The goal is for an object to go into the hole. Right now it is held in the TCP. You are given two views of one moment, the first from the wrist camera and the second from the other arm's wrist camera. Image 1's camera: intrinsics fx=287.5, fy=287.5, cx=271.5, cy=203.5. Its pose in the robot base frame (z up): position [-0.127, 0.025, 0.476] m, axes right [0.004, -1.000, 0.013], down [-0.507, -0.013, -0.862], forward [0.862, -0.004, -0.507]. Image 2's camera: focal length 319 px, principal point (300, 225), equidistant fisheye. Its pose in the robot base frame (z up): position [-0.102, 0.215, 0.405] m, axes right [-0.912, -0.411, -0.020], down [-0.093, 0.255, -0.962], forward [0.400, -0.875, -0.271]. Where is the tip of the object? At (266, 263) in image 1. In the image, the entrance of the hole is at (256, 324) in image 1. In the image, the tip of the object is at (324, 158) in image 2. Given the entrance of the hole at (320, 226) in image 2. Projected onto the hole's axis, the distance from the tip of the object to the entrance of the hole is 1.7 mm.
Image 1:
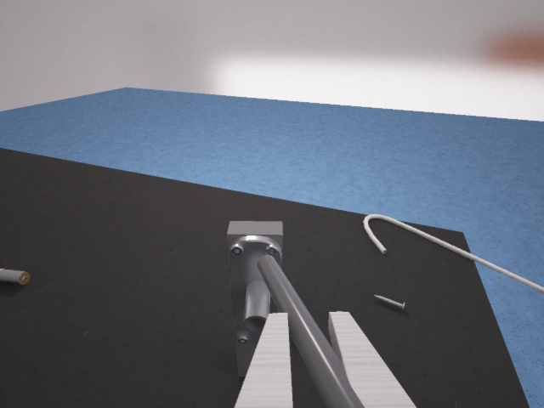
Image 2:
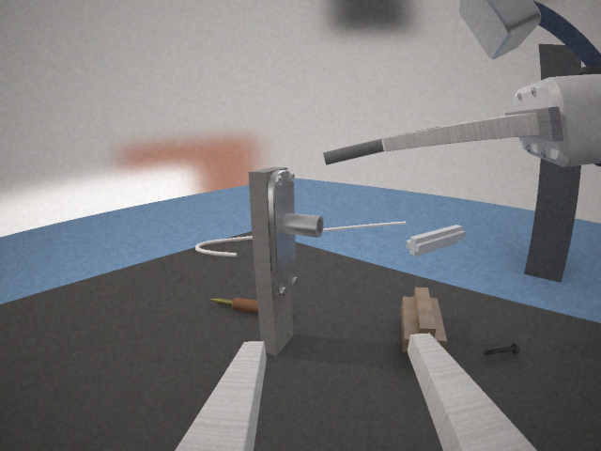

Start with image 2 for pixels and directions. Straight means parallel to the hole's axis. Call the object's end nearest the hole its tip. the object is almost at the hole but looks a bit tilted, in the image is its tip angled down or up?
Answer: its tip is angled down.
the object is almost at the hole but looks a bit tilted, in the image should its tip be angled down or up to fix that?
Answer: its tip should be angled up.
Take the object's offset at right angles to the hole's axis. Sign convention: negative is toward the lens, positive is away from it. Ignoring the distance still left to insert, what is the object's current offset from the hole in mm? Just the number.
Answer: -3
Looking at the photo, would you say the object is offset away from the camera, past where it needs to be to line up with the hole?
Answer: No
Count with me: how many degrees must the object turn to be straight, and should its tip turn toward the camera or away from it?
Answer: 13.7 degrees, away from the camera.
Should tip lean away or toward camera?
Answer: away
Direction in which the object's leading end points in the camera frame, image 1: [-0.28, -0.27, 0.92]
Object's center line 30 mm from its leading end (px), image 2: (371, 147)
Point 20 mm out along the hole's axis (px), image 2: (350, 229)
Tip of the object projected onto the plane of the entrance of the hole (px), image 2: (322, 158)
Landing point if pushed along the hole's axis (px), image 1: (266, 261)
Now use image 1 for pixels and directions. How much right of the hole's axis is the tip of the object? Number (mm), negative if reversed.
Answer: 3
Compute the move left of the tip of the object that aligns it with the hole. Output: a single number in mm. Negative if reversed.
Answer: 3
